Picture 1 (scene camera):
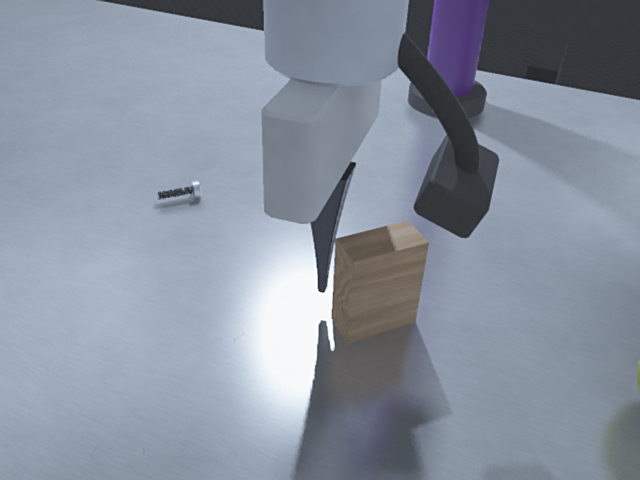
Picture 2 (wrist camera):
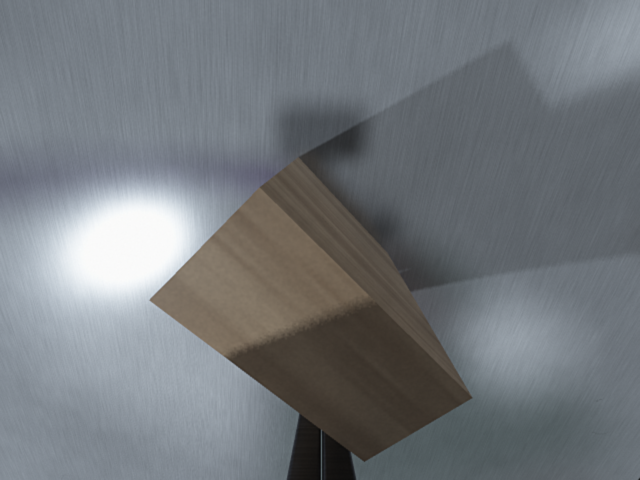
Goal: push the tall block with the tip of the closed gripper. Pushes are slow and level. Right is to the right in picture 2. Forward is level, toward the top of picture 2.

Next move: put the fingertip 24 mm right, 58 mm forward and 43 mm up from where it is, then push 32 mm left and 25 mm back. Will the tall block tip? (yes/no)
yes
